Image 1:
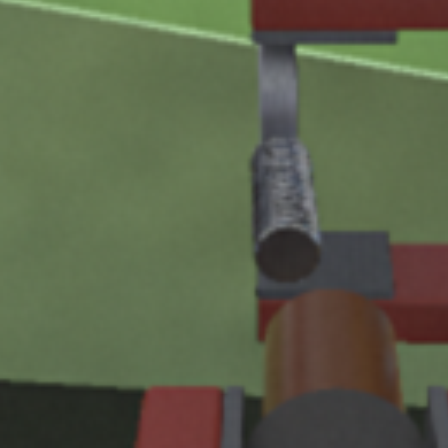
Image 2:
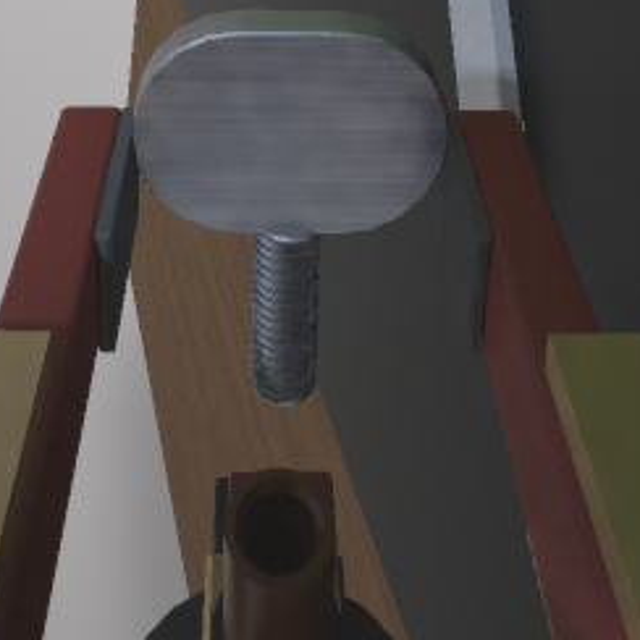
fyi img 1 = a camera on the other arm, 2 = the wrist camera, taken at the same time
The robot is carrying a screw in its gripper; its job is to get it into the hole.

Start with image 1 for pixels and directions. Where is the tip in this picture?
[287, 254]

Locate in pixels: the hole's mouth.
[330, 346]

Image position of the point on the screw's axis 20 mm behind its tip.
[281, 167]

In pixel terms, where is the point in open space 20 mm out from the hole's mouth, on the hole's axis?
[324, 235]

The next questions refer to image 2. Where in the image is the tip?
[283, 378]

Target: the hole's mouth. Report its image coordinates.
[280, 525]

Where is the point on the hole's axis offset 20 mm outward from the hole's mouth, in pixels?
[283, 387]

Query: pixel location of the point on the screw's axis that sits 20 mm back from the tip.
[287, 228]

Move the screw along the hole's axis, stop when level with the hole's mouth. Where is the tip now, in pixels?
[280, 486]

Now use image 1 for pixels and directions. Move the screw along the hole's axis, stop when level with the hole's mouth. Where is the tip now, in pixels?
[287, 347]

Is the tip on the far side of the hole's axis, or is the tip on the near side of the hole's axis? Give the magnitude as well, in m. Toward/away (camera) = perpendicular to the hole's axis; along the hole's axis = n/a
far side, 0.0001 m

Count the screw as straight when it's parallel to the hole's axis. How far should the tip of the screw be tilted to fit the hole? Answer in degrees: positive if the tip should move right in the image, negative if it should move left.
-3°

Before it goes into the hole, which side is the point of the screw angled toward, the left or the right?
It's angled toward the right.

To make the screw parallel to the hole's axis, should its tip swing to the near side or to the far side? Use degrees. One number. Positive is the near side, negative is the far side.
0

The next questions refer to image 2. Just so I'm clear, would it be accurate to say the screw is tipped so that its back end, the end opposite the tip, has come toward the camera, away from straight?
No
